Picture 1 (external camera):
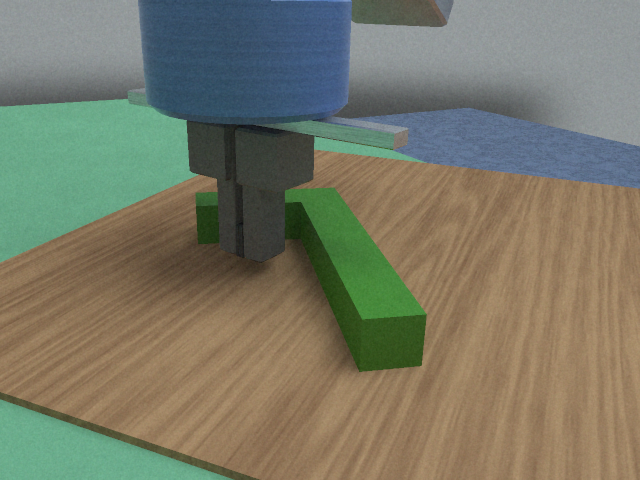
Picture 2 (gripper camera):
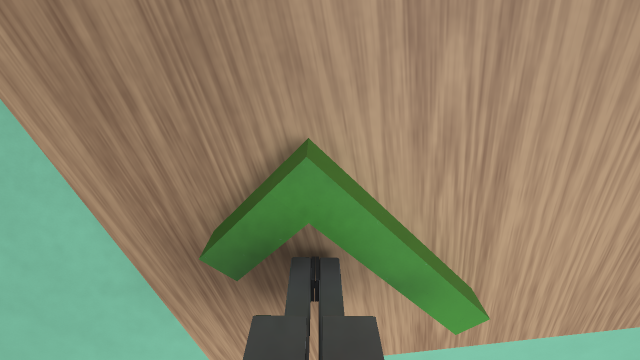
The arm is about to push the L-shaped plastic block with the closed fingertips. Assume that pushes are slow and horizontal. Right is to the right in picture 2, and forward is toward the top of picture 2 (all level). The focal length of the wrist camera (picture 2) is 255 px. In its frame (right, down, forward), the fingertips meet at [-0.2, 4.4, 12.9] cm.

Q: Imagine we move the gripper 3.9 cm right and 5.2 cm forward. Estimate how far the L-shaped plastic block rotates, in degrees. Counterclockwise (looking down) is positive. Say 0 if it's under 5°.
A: -17

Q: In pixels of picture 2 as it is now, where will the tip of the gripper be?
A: [410, 176]

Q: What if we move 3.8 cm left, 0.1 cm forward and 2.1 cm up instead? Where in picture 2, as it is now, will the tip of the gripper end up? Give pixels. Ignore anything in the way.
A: [227, 304]
